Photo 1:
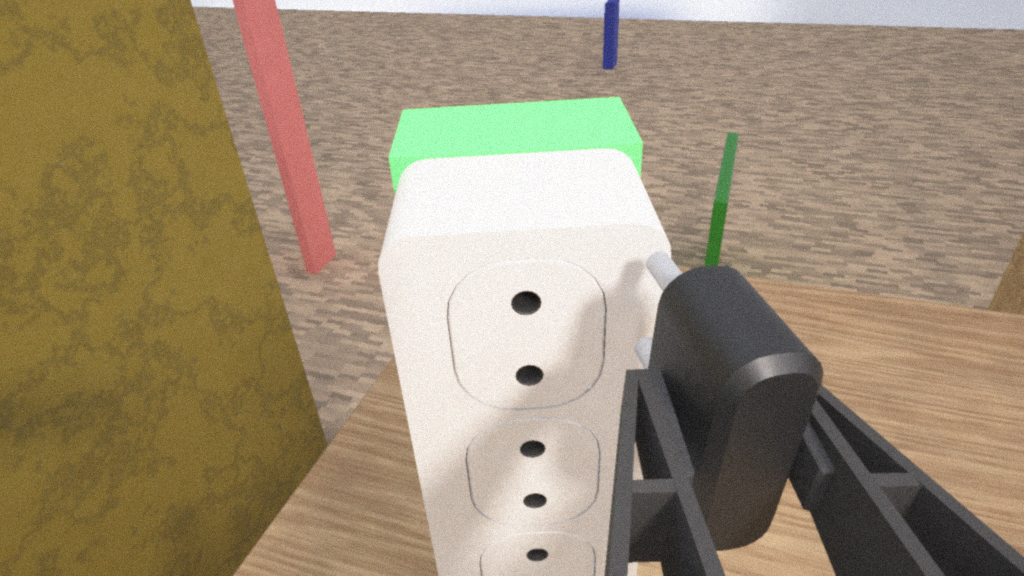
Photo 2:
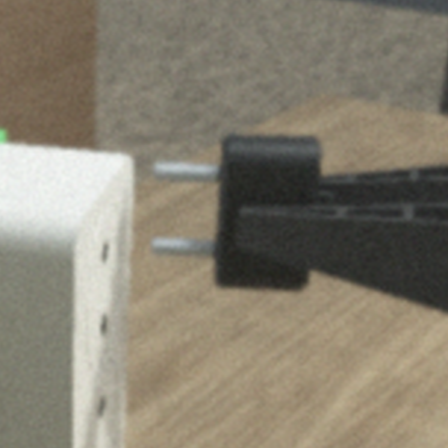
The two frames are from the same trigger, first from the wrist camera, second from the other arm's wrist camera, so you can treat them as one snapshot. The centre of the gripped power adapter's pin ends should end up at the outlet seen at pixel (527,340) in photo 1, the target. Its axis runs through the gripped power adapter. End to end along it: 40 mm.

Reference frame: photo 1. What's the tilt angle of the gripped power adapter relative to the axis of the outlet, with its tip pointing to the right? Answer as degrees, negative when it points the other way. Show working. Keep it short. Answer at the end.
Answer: Tip at x=650, y=304
30 mm back along its center line: x=723, y=420
If it were straight, that would be at x=692, y=425
The difference has a component of 31.6 px to the right
At about 6.95 px/mm, that's 31.6 / 6.95 = 4.5 mm
Its rear end leans asin(4.5 / 30) = 9° that way, so its tip points to the left
Final answer: -9
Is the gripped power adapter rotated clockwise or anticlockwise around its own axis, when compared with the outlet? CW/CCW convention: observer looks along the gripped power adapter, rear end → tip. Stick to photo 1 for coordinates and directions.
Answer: Clockwise
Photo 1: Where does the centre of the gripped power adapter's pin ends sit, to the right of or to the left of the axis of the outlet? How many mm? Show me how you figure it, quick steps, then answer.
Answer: Tip at x=650, y=304, outlet at x=527, y=340
Gap along the axis ≈ 6.5 mm
Pushed straight in, it lands at x=643, y=284
Its miss has a component of 124.1 px to the right
Scale that way ≈ 5.07 px/mm
Offset = 124.1 / 5.07 = 24.5 mm
Final answer: 24.5 mm right
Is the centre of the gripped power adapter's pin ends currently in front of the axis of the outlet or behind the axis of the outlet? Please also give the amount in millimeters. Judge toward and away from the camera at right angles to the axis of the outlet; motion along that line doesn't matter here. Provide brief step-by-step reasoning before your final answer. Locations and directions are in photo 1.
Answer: Photo 1: tip at x=650, y=304, outlet at x=527, y=340
Photo 2: tip at x=153, y=209, outlet at x=104, y=288
Let g be the gap along the axis, d the offset away from photo 1's camera, and s the offset to the right in photo 1
s ≈ 24.5 mm
In photo 1 it looks -4.8 mm out along the axis: 0.64 g + 0.76 d - 0.11 s = -4.8
In photo 2 it looks 9.7 mm out along the axis: 0.98 g + 0.12 d + 0.18 s = 9.7
Solving: g = 6.4 mm, d = -8.2 mm
Final answer: 8.2 mm in front
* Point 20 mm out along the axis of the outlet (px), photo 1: x=533, y=412
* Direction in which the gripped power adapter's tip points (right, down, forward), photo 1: [-0.19, -0.55, 0.82]
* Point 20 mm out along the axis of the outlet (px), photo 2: x=186, y=298
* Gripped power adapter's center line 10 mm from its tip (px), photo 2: x=193, y=211
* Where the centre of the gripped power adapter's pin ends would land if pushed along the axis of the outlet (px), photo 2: x=127, y=207
